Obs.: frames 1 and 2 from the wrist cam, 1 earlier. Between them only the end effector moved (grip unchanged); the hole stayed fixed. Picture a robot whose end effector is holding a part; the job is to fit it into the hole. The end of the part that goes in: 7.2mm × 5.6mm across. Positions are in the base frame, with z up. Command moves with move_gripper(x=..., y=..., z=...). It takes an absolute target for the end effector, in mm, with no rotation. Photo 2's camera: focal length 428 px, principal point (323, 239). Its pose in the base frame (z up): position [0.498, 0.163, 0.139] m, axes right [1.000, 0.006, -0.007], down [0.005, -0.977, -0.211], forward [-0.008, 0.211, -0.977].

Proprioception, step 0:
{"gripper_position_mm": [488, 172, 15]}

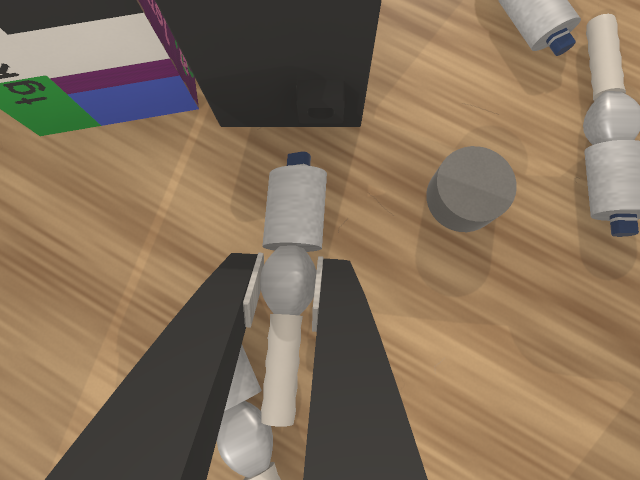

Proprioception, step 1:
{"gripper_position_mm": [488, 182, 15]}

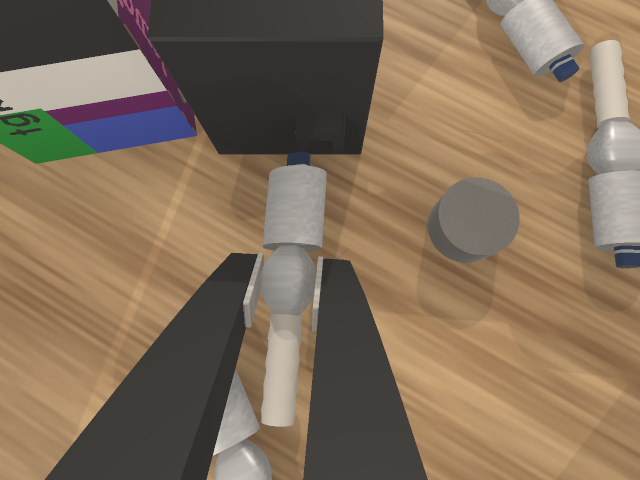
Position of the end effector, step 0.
[488, 172, 15]
